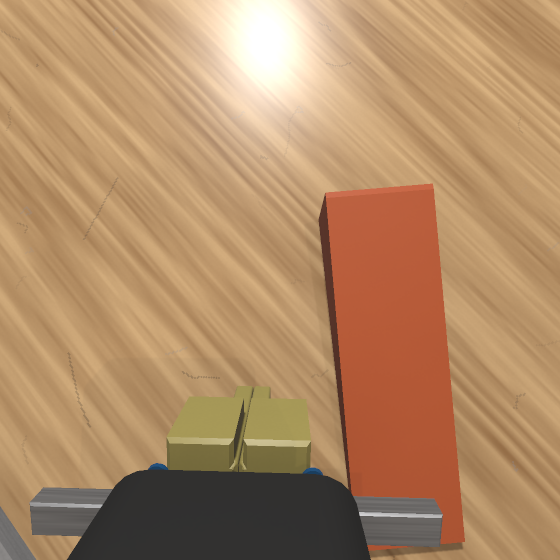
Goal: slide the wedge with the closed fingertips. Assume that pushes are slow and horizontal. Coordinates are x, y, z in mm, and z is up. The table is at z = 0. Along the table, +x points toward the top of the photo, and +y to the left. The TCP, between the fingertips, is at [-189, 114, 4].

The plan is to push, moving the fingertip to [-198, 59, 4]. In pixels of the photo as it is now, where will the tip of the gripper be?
[412, 441]

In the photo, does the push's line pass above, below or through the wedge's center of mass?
Below it

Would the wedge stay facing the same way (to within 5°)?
No.
